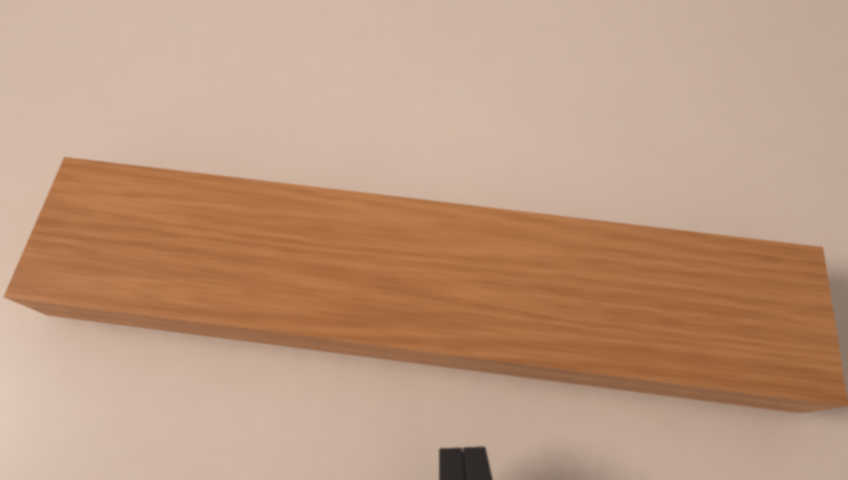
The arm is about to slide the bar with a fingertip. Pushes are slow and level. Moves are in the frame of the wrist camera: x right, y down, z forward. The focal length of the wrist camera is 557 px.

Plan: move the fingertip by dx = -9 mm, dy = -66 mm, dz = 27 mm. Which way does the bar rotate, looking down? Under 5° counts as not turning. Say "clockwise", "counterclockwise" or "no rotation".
counterclockwise

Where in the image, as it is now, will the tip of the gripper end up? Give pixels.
(422, 197)
